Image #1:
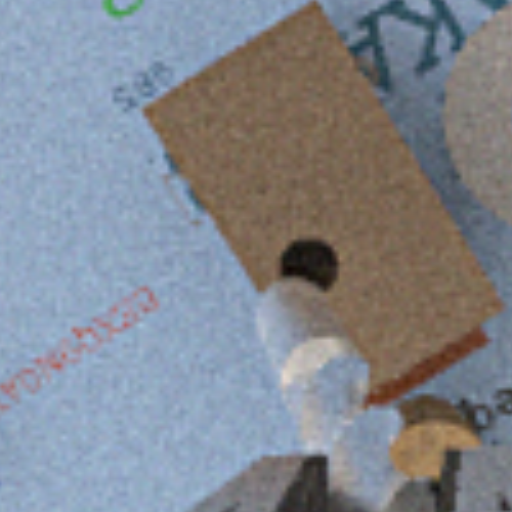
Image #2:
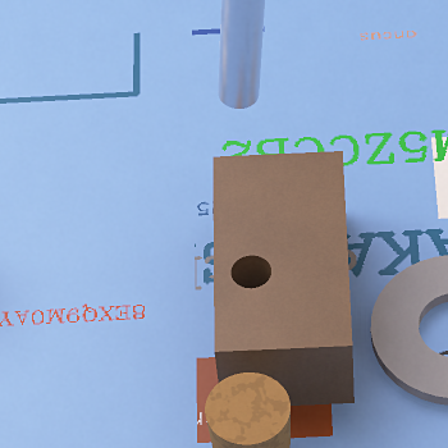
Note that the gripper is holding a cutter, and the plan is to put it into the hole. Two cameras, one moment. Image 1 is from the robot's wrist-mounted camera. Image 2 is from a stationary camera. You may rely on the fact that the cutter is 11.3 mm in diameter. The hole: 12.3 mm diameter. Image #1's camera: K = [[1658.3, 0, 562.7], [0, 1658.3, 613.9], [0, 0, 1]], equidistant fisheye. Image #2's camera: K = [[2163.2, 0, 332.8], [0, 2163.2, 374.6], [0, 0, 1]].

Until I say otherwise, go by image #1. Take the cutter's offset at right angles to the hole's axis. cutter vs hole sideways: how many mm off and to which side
1.8 mm, left

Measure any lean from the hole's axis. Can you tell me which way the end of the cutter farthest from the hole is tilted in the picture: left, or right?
Right

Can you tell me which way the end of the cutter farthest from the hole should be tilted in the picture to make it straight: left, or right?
Left

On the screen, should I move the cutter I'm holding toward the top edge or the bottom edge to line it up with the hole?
bottom
